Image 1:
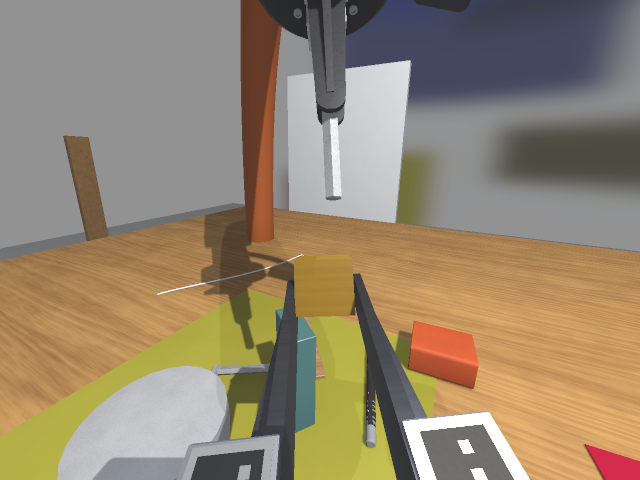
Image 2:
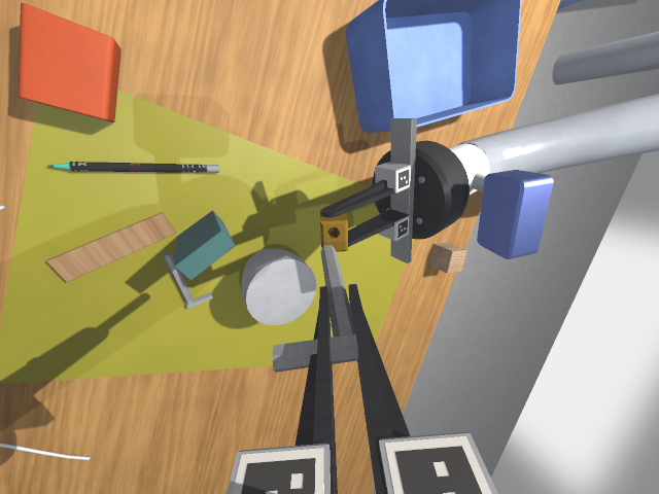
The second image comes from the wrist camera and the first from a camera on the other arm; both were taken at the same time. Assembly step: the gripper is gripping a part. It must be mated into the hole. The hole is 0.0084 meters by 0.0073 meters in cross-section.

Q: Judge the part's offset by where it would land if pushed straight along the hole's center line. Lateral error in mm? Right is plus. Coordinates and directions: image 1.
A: 1.5 mm
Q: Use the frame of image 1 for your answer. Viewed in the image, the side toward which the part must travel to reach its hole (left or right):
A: Left
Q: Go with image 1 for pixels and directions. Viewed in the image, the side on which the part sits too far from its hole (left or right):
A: Right
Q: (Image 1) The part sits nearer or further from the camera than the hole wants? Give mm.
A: Further, 3.8 mm.
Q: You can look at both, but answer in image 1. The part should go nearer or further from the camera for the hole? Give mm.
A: Nearer, 3.8 mm.
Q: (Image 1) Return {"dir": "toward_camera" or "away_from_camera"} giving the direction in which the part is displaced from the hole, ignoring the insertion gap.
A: {"dir": "away_from_camera"}
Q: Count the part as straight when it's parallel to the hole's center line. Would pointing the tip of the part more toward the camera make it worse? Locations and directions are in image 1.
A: No
